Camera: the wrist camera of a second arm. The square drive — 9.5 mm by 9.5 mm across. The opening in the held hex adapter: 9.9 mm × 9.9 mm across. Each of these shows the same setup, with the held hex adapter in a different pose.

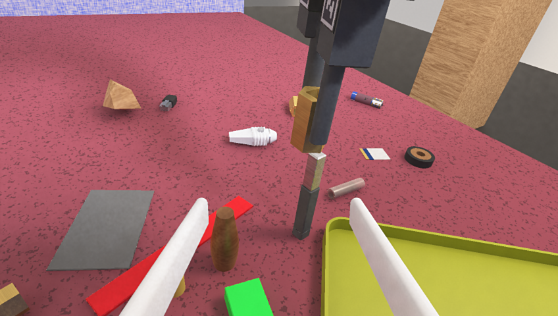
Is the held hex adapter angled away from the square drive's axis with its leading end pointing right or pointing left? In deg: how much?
1° left
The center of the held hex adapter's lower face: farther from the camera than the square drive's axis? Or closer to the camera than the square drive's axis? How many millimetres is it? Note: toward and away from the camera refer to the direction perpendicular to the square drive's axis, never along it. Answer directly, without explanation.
34 mm closer
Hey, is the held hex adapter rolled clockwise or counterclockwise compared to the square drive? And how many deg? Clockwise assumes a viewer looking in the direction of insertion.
3° clockwise
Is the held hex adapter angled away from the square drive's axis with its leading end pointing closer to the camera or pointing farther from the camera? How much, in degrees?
1° farther
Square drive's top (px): (317, 153)
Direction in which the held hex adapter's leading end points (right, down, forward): [-0.12, 0.80, 0.59]

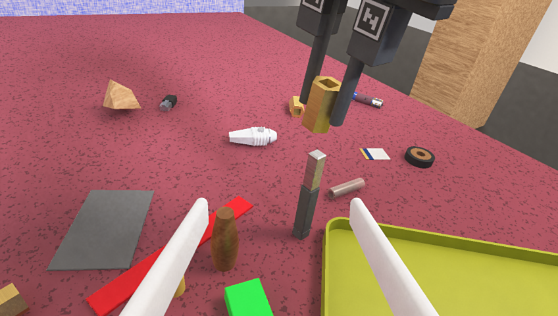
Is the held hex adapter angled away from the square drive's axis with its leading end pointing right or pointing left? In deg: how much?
5° left
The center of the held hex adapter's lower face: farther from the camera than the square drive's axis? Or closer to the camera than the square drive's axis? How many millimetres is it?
2 mm farther
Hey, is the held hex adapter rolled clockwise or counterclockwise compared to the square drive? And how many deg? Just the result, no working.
2° counterclockwise
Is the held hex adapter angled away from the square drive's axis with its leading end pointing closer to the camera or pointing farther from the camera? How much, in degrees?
4° farther
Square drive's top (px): (317, 153)
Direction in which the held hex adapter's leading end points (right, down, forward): [-0.18, 0.75, 0.63]

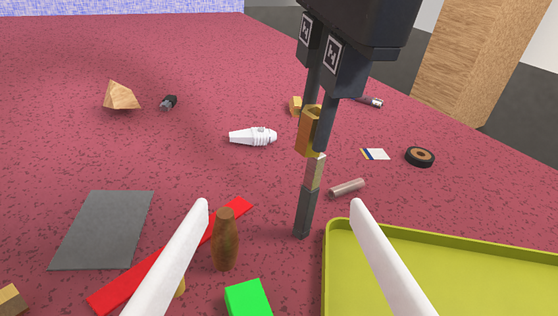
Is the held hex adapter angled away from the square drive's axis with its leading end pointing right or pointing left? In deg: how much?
2° left
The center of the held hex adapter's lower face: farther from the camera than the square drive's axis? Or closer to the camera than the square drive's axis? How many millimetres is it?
1 mm farther
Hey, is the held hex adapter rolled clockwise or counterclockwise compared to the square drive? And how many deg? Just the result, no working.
1° counterclockwise
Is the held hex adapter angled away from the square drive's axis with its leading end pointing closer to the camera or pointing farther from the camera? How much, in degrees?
3° farther
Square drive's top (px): (317, 153)
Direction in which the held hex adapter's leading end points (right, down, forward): [-0.13, 0.77, 0.62]

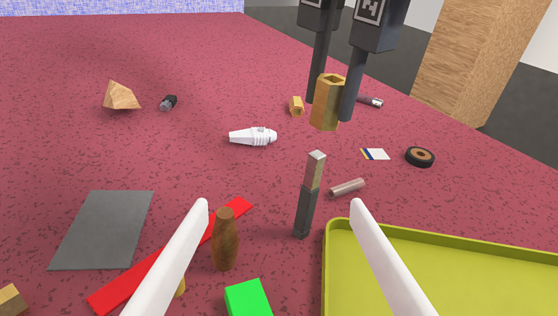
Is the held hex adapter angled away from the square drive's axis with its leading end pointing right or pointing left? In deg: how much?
0°
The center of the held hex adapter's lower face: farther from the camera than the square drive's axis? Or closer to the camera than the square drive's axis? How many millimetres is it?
0 mm
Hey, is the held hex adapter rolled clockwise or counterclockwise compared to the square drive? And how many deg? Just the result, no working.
0°
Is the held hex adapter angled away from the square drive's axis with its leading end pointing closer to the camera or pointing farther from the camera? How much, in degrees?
0°
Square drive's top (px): (317, 153)
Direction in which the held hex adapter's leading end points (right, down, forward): [-0.10, 0.81, 0.58]

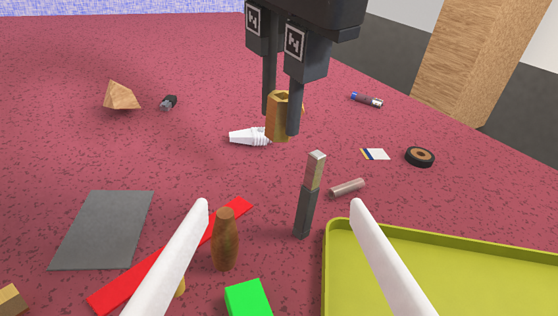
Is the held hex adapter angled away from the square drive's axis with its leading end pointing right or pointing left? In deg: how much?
0°
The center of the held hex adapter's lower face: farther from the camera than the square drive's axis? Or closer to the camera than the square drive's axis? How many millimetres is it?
8 mm farther
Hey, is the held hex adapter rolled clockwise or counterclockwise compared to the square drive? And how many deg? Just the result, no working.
2° clockwise
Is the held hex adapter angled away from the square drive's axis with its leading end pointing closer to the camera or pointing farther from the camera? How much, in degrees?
0°
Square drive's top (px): (317, 153)
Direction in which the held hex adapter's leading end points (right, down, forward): [-0.10, 0.81, 0.58]

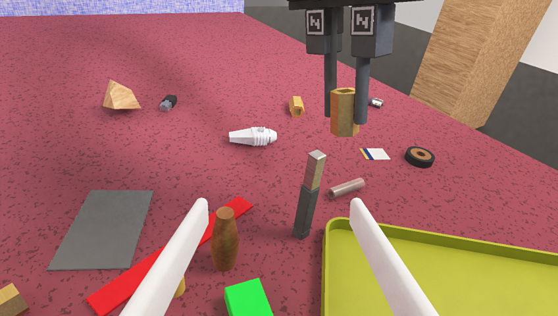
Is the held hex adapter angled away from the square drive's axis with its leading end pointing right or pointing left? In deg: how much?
12° right
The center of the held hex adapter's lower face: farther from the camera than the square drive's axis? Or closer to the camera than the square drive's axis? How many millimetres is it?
23 mm farther
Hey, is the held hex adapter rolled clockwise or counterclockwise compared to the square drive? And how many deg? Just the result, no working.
19° clockwise
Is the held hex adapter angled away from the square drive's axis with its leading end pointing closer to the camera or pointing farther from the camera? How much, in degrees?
8° closer
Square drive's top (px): (317, 153)
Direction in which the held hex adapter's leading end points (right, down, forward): [0.07, 0.90, 0.42]

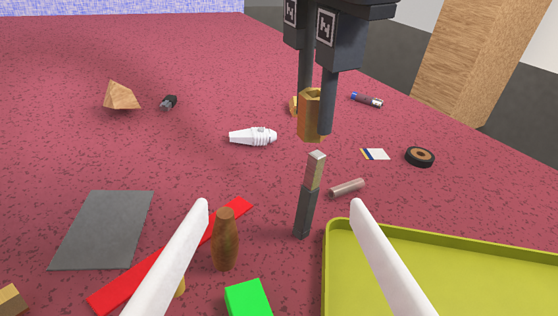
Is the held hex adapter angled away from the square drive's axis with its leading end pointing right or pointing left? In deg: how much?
5° right
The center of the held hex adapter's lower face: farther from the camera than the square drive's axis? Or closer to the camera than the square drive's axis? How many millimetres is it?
1 mm farther
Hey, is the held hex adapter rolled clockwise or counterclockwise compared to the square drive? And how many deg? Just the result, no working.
15° clockwise
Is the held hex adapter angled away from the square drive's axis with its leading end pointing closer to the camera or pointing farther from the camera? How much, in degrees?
2° farther
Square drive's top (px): (317, 153)
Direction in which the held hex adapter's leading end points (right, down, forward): [-0.01, 0.80, 0.60]
